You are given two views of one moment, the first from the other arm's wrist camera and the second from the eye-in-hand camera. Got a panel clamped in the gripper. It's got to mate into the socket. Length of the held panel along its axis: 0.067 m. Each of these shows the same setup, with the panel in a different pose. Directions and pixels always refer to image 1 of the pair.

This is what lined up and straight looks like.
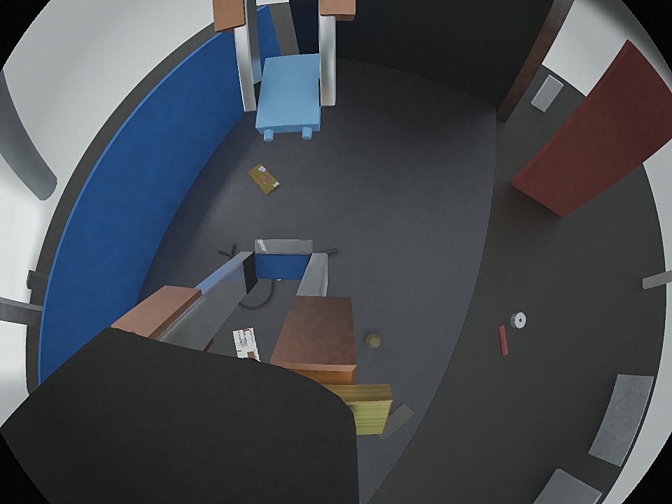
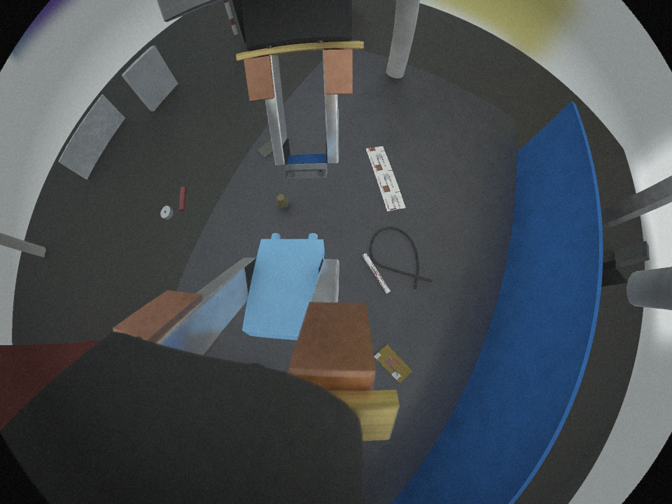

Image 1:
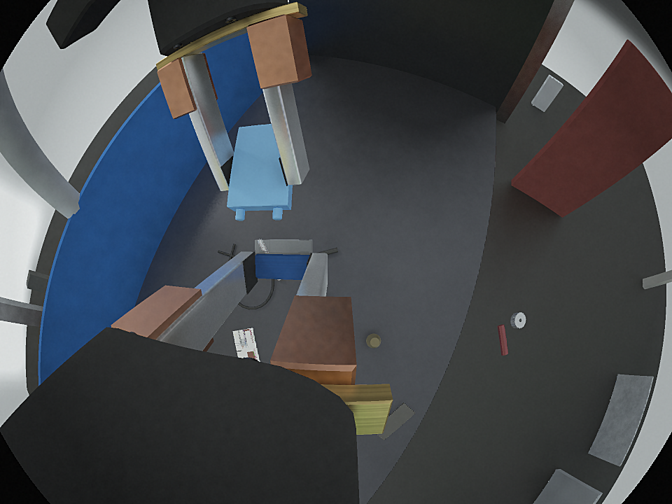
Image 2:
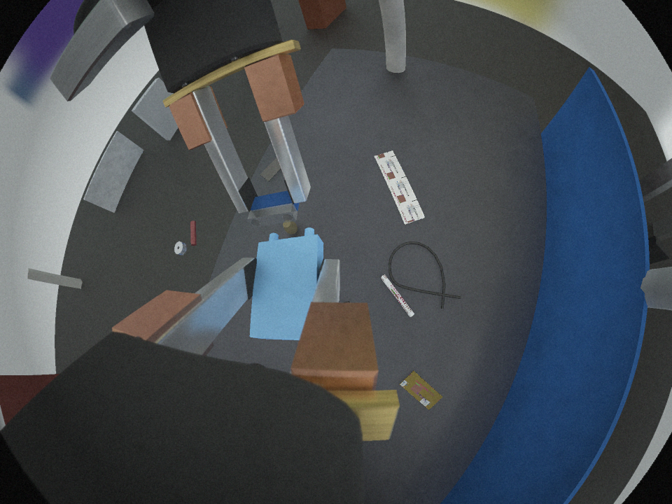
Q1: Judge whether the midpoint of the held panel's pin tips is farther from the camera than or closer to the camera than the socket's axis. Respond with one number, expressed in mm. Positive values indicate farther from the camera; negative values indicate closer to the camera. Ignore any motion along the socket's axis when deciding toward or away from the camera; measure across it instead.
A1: 6
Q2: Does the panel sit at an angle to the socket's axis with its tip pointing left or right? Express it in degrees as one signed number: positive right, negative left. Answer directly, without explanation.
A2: -2
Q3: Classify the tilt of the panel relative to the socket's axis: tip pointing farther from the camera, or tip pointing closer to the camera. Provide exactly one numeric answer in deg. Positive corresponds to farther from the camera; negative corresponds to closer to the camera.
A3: -10
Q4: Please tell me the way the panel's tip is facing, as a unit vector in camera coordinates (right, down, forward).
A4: [-0.01, 1.00, -0.07]

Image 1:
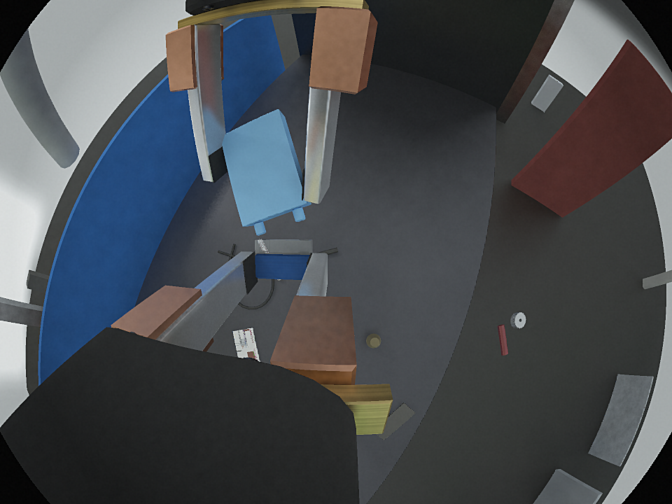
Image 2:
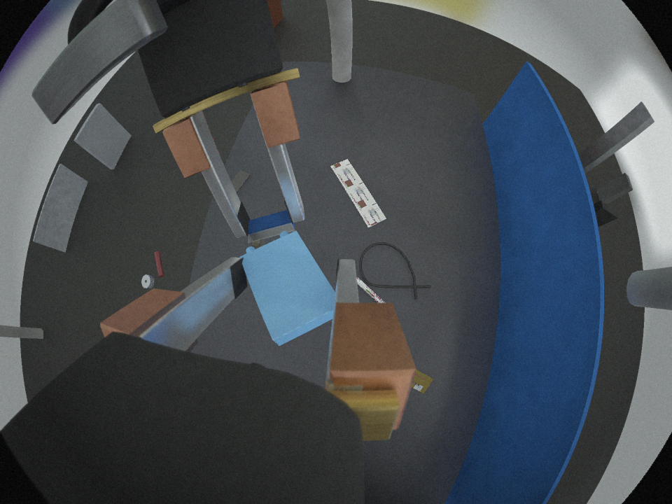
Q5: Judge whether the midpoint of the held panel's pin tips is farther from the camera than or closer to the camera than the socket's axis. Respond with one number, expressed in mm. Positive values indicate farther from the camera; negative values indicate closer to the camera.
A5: -10
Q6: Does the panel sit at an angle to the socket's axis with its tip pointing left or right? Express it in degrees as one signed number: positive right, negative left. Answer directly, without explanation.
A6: 18
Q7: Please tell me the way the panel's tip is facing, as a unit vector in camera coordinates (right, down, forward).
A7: [0.30, 0.95, 0.10]
